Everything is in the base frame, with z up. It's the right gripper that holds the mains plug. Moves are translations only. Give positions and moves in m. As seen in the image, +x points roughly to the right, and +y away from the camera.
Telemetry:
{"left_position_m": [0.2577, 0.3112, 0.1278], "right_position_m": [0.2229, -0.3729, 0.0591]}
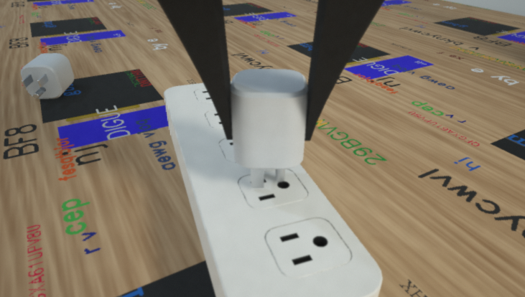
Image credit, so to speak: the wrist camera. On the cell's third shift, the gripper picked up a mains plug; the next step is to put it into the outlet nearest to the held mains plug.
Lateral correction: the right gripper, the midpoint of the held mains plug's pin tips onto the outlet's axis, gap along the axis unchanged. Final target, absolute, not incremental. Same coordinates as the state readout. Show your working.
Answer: Now at [0.2229, -0.3729, 0.0591]
Move by [0.0017, -0.0048, 0.0000]
x: 0.2229 + 0.0017 = 0.2246
y: -0.3729 - 0.0048 = -0.3777
z: 0.0591 + 0.0000 = 0.0591
Final answer: [0.2246, -0.3777, 0.0591]

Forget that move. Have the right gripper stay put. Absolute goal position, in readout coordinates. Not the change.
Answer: [0.2229, -0.3729, 0.0591]
